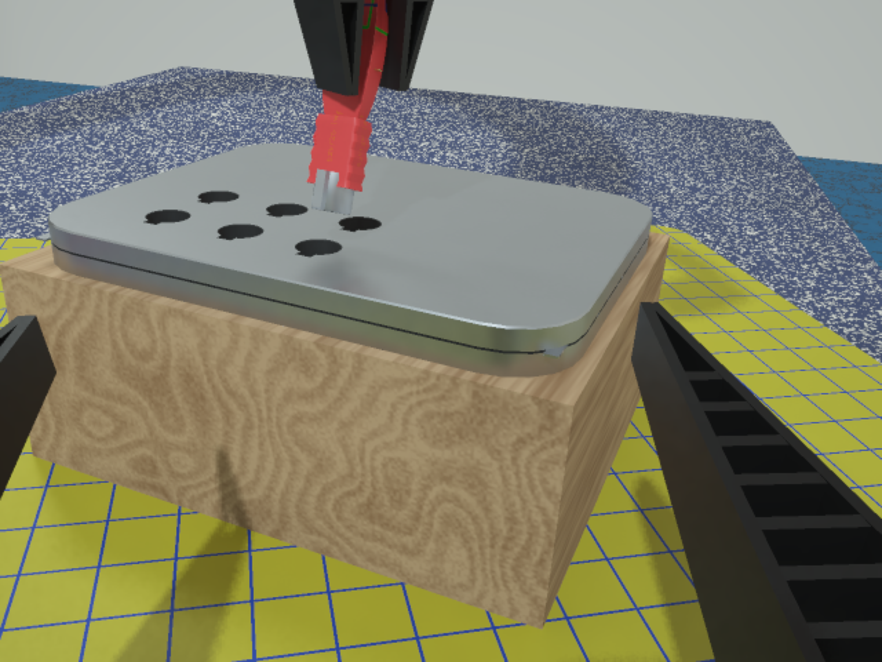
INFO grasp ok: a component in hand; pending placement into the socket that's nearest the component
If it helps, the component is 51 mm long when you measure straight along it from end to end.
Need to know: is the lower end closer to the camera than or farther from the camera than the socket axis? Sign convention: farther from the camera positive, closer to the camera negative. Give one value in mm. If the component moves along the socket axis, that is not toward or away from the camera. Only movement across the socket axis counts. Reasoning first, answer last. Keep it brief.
Lower end at (330, 211), socket at (318, 246)
Gap along the axis ≈ 7.9 mm
Pushed straight in, it lands at (330, 244)
Its miss has a component of 2.1 px farther from the camera
Scale that way ≈ 1.47 px/mm
Offset = 2.1 / 1.47 = 1.4 mm
Answer: 1.4
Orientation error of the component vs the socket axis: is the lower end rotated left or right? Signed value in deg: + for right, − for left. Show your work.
Lower end at (330, 211)
20 mm back along its center line: (344, 122)
If it were straight, that would be at (330, 122)
The difference has a component of 14.0 px right
At about 4.58 px/mm, that's 14.0 / 4.58 = 3.1 mm
Its tail end leans asin(3.1 / 20) = 9° that way, so its lower end points left
Answer: -9
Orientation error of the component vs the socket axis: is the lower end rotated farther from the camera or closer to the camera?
closer
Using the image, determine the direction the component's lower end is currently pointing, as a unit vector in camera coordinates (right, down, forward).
[-0.16, 0.98, 0.11]
